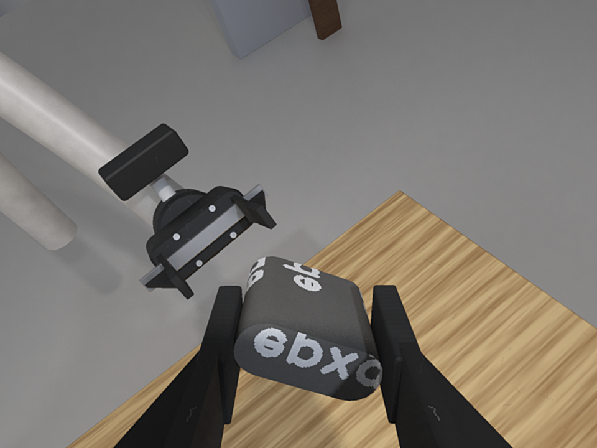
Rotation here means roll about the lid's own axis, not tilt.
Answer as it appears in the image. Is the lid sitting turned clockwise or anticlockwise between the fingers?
clockwise

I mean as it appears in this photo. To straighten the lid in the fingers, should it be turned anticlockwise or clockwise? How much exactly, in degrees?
21° anticlockwise

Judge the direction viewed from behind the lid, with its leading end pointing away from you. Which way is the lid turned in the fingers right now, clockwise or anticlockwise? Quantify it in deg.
21° clockwise

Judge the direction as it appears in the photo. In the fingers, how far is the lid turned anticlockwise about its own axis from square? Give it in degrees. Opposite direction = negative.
-21
